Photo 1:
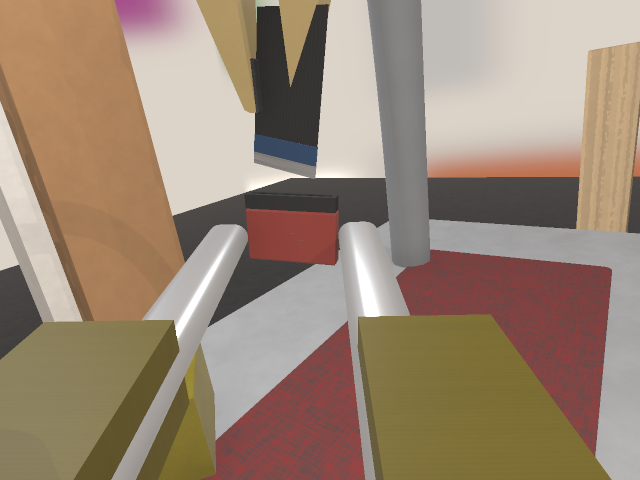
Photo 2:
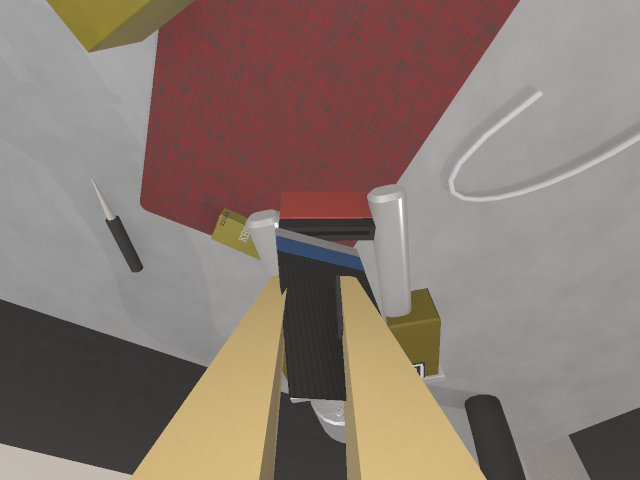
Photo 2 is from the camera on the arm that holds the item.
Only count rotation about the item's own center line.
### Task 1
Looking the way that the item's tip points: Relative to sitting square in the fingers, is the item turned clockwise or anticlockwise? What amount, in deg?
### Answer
Clockwise, 23.5°

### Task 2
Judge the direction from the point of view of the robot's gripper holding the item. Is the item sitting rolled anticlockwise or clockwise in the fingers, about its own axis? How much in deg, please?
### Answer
Clockwise, 23.5°
